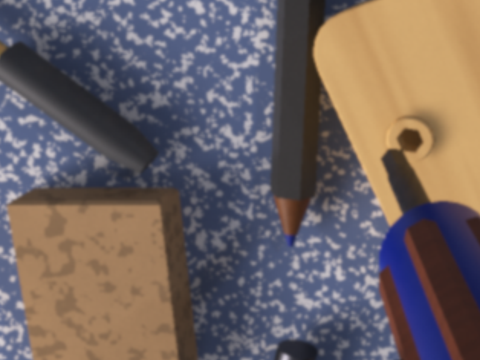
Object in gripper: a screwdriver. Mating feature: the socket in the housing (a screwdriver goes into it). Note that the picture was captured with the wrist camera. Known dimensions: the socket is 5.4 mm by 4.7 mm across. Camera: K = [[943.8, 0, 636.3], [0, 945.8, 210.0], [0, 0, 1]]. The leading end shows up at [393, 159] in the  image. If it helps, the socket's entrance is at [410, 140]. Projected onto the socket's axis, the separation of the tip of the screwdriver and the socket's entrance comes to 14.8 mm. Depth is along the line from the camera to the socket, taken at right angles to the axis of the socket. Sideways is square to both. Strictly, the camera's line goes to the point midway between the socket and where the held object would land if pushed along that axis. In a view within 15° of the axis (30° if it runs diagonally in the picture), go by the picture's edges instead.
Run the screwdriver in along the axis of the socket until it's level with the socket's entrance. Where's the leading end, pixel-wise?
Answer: [404, 140]
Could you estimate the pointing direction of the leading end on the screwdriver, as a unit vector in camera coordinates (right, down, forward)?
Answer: [-0.36, -0.34, 0.87]
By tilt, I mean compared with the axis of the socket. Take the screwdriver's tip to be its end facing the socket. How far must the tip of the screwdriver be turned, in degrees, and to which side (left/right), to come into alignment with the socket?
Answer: 15 degrees, right
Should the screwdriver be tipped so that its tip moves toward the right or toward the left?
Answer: Its tip should move toward the right.
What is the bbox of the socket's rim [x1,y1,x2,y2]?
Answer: [396, 128, 423, 152]
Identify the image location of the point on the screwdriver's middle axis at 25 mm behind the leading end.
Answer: [415, 206]
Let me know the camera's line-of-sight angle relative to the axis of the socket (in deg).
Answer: 15
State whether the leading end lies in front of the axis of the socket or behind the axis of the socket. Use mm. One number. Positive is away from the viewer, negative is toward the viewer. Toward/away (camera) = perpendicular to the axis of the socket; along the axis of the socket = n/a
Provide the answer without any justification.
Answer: 0.6
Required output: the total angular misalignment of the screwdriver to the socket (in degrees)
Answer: 16
